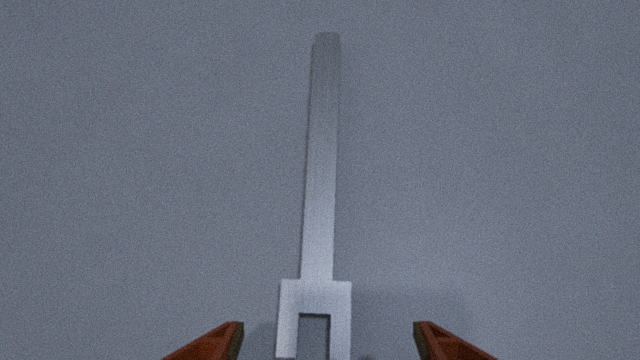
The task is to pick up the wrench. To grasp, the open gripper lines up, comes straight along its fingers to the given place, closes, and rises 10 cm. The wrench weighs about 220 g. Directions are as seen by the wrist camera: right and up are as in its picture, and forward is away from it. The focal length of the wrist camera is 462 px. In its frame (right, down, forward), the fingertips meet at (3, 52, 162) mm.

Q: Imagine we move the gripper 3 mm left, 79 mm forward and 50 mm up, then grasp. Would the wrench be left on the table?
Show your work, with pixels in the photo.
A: Open fingertips: (263, 183) and (376, 183)
Their height above the table: 7 mm
Way in: clear.
The fingers overlap it by 4 mm from their tips.
Width at the pads: 14 mm
Once gripped, the pads press on it head-on.
Weight: about 220 g
Center of mass: (320, 190)
The pads can hold that.
Answer: No

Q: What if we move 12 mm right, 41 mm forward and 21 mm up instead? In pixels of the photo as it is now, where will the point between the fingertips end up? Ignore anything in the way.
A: (353, 251)

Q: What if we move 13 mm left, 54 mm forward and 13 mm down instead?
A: (298, 318)

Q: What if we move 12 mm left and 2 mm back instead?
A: (294, 330)
